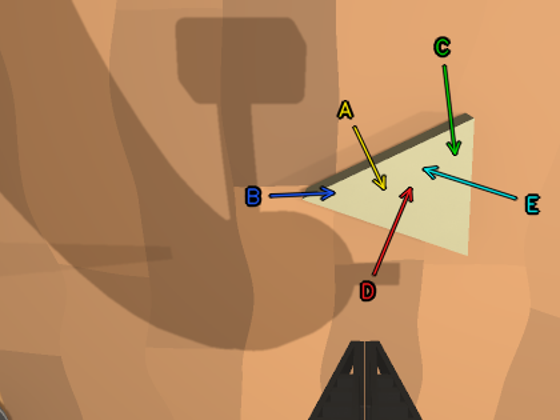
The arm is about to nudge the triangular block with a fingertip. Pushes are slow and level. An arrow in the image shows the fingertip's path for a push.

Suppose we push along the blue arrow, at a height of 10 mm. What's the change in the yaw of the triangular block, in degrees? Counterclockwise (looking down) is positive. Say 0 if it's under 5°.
0

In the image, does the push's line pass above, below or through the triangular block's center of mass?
Through it

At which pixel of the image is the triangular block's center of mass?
(411, 188)

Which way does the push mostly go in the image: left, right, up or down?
right

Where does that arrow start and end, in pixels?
From (270, 195) to (332, 192)
